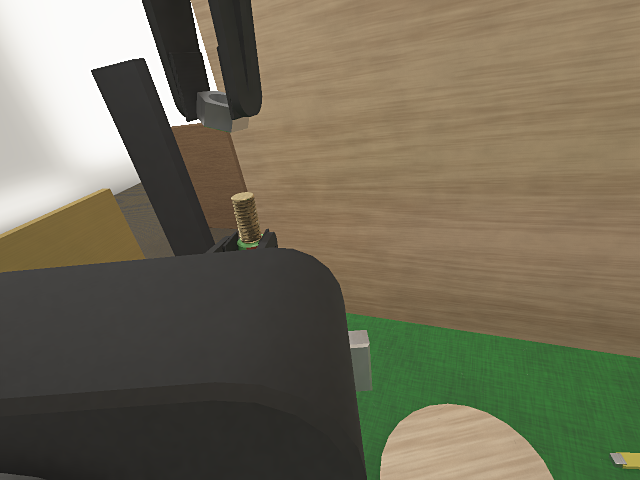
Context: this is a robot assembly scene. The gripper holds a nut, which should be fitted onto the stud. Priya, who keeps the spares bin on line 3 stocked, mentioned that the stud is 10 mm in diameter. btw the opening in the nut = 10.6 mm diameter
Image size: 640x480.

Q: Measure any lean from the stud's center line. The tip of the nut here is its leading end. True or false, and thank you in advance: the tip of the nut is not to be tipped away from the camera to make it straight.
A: True

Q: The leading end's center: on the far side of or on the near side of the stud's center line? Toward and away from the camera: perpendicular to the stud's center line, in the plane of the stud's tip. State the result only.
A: near side

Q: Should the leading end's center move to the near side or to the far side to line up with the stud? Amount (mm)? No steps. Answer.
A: 9.1 mm to the far side

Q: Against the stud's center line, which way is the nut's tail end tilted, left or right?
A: right

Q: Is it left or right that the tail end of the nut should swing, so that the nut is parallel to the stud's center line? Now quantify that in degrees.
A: 17° left
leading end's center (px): (222, 122)
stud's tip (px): (242, 195)
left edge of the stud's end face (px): (231, 197)
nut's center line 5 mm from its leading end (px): (223, 109)
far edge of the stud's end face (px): (241, 192)
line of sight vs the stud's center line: 71°
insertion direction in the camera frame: [0.09, 0.88, 0.47]
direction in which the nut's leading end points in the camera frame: [-0.25, 0.79, 0.56]

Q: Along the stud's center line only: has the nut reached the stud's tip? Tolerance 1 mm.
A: no
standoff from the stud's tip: 31.7 mm
